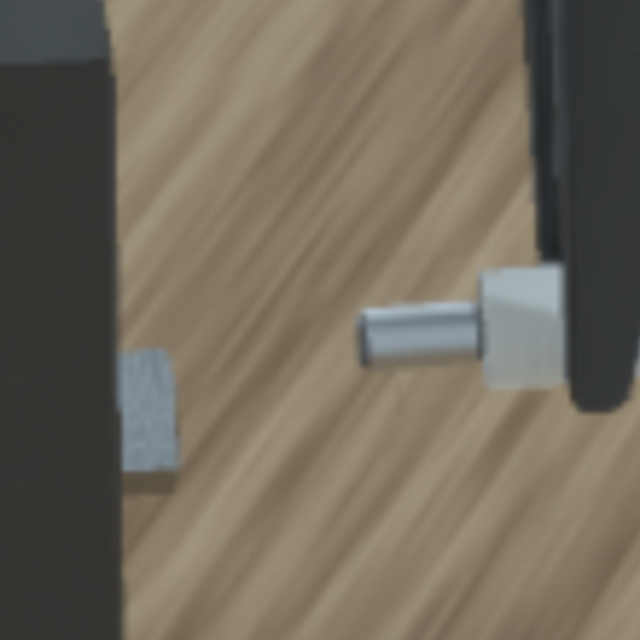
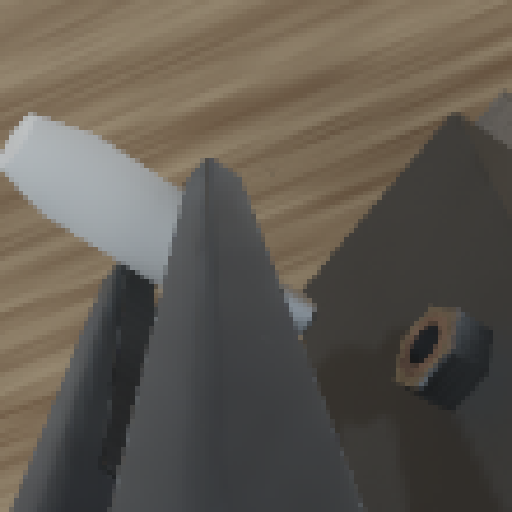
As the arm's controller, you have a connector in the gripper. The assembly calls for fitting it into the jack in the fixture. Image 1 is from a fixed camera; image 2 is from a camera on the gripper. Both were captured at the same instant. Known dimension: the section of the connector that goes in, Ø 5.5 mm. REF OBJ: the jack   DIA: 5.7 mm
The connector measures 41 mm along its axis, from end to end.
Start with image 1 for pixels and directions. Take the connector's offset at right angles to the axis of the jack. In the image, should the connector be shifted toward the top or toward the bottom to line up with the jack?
Toward the bottom
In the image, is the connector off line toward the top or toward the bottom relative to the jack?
Toward the top
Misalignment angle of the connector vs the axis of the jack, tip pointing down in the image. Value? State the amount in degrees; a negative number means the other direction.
1
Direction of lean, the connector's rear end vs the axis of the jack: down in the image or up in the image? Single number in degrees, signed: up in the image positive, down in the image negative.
1
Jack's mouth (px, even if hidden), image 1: [174, 420]
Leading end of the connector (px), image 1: [356, 341]
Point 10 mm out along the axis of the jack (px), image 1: [290, 412]
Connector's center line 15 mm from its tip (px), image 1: [529, 327]
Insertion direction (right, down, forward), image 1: [-0.97, 0.08, -0.21]
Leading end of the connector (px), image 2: [303, 322]
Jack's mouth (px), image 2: [424, 344]
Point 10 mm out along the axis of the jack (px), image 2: [360, 305]
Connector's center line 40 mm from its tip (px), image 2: [21, 144]
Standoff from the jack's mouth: 1.63 cm
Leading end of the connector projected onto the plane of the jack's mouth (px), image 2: [410, 386]
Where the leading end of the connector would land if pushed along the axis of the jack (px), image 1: [168, 354]
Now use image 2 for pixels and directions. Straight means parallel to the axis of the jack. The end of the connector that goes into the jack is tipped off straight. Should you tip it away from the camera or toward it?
toward
